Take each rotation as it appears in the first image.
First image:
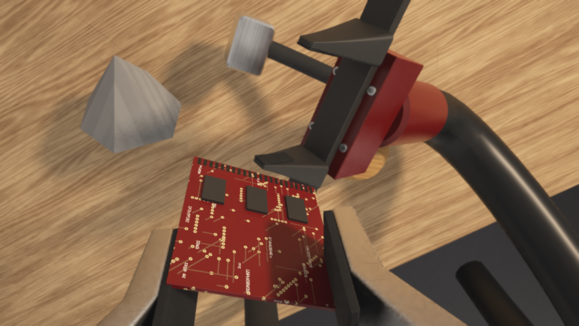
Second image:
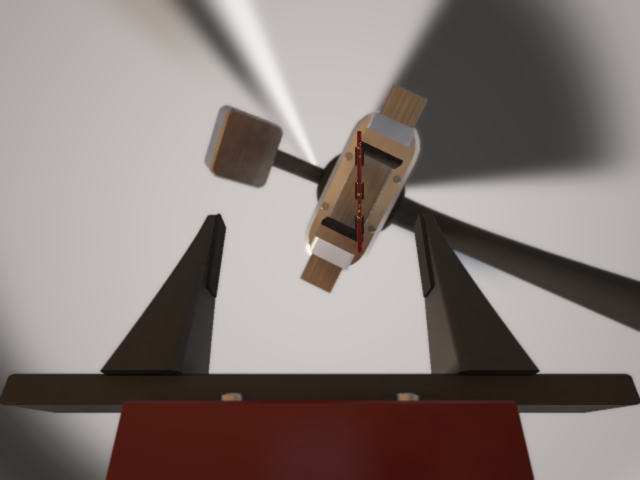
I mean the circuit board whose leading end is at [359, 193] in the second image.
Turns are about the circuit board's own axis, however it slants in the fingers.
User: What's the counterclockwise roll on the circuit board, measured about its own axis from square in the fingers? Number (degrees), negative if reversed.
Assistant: -26
